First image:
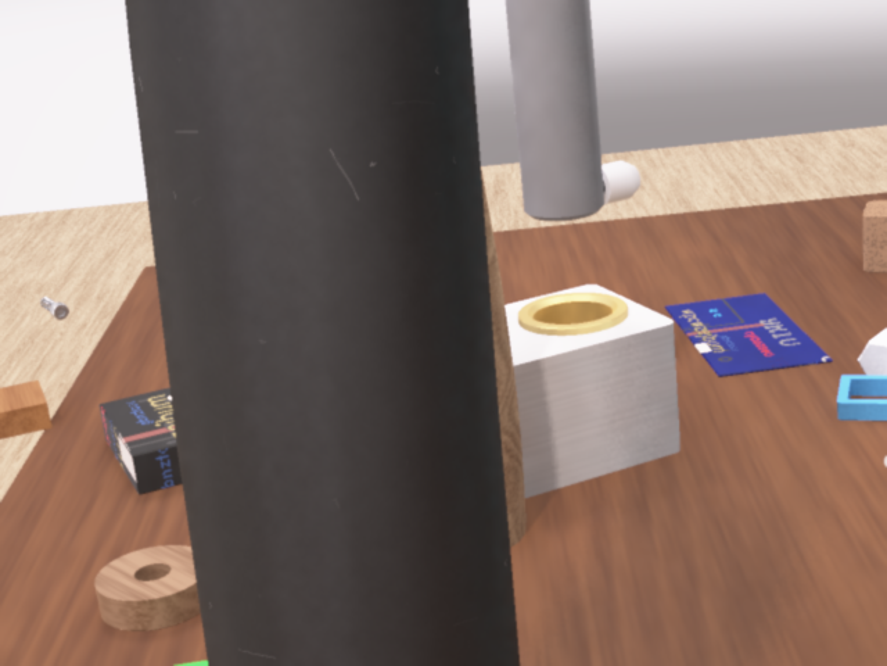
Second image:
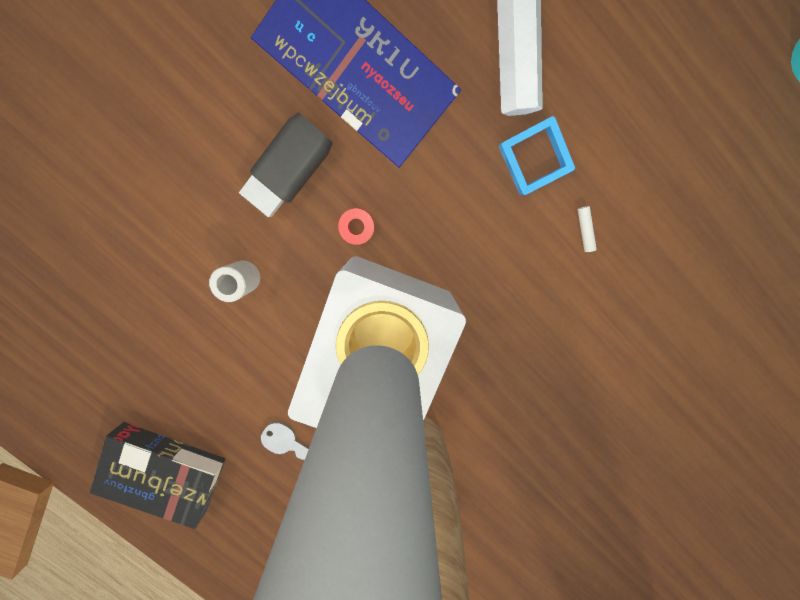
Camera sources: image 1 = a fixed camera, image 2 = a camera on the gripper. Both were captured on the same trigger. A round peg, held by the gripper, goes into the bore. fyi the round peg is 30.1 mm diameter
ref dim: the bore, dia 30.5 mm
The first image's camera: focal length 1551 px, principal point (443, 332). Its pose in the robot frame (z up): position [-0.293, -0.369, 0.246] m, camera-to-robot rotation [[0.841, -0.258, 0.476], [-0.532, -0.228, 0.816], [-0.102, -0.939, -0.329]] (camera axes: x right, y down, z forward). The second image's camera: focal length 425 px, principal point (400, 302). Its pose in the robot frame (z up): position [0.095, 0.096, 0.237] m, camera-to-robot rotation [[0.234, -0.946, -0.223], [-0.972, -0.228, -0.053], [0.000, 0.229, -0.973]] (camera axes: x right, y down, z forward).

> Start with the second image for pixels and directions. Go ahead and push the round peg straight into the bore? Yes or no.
Yes. It's lined up and straight, so guide it straight in.
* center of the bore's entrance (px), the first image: (572, 309)
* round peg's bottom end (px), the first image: (564, 211)
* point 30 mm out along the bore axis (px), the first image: (566, 233)
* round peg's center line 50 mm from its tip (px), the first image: (553, 78)
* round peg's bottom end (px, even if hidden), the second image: (377, 382)
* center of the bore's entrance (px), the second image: (382, 347)
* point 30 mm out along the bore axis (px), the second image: (379, 373)
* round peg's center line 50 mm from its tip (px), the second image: (367, 466)
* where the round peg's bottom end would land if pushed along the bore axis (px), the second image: (382, 347)
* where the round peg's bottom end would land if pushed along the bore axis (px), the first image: (572, 309)
